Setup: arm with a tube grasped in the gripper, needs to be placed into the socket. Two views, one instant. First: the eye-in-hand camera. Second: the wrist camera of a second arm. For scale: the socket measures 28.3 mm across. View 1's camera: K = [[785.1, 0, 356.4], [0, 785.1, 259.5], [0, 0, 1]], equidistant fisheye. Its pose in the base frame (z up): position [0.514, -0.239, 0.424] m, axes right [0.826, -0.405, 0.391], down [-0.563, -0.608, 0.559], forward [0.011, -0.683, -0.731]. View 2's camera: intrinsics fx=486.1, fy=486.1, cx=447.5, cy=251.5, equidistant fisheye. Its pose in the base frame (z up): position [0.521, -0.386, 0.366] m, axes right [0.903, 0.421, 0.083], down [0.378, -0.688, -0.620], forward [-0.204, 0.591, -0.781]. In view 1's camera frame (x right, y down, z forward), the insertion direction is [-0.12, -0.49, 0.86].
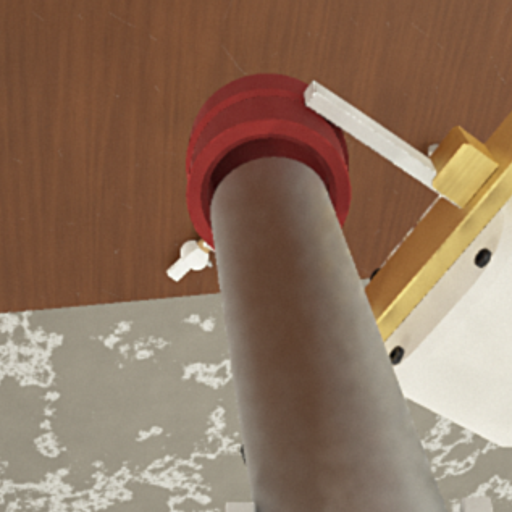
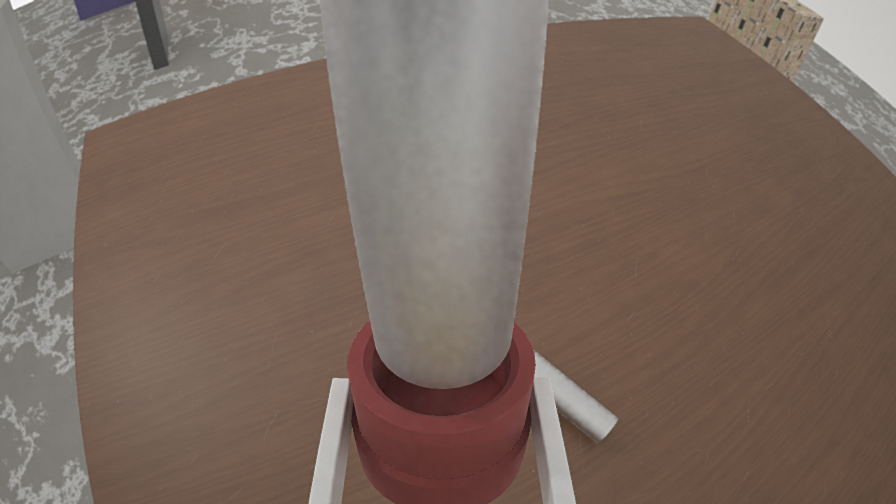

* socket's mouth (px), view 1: (268, 197)
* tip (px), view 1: (270, 209)
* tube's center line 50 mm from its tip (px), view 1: (308, 363)
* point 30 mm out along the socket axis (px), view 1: (271, 263)
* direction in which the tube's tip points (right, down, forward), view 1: [-0.22, -0.57, 0.79]
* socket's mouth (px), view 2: (441, 354)
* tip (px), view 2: (442, 330)
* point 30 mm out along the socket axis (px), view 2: (441, 225)
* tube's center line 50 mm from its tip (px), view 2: (436, 75)
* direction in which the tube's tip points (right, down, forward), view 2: [0.01, 0.74, 0.68]
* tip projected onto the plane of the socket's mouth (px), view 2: (442, 354)
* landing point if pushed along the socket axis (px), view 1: (269, 196)
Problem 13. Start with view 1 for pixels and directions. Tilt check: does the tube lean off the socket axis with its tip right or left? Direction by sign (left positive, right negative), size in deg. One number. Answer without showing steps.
6
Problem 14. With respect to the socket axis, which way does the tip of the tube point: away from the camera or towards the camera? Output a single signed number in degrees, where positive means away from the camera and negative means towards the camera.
-6
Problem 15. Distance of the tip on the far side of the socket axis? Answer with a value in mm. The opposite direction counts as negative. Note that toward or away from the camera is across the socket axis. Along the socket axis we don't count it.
-0.3
